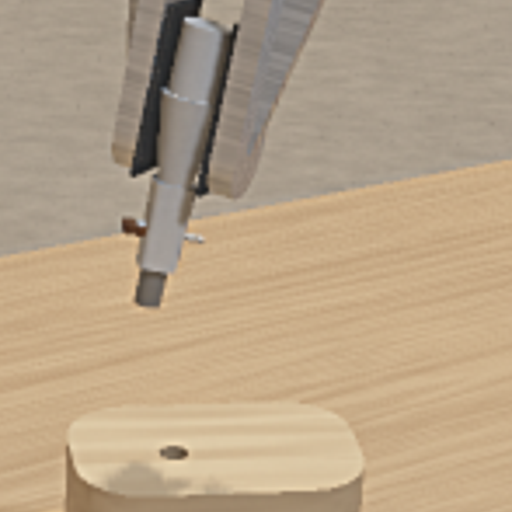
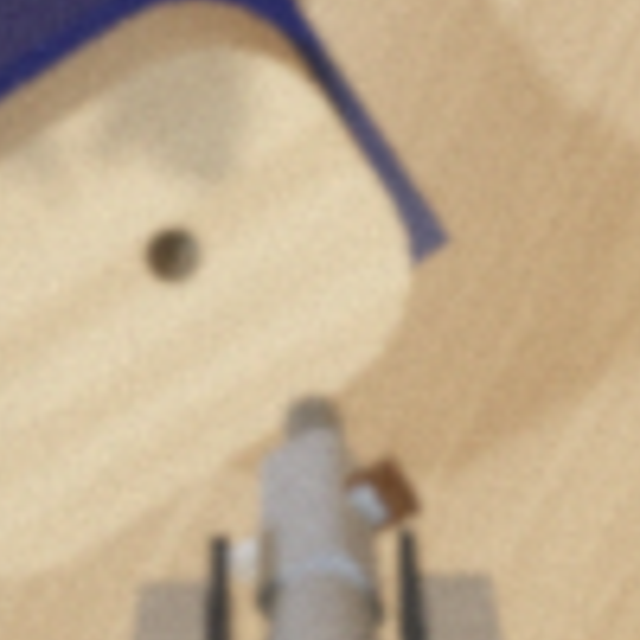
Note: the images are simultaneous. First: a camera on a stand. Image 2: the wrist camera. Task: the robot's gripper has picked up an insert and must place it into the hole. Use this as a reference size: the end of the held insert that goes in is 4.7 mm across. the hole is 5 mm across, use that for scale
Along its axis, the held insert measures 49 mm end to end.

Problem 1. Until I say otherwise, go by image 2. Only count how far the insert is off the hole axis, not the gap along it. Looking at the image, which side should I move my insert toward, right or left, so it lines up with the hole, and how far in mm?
Left, 7.0 mm

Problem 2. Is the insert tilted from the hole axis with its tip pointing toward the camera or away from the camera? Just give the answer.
Toward

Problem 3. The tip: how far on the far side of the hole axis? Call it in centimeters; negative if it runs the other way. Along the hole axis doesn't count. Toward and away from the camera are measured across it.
0.79

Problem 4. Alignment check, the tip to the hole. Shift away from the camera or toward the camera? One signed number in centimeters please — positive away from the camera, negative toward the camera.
-0.79
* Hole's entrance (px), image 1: (173, 453)
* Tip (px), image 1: (146, 304)
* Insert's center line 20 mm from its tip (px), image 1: (172, 193)
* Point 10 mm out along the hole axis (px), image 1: (176, 401)
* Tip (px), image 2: (312, 420)
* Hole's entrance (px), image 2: (173, 255)
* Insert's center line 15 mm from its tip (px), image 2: (317, 542)
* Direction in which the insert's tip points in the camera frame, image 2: [0.02, -0.38, 0.93]
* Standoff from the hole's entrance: 2.38 cm
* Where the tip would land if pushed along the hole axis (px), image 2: (277, 319)
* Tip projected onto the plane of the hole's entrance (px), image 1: (141, 427)

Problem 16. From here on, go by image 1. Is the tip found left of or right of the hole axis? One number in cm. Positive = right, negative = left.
-0.59

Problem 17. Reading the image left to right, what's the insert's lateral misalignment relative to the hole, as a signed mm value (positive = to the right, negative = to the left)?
-5.9 mm
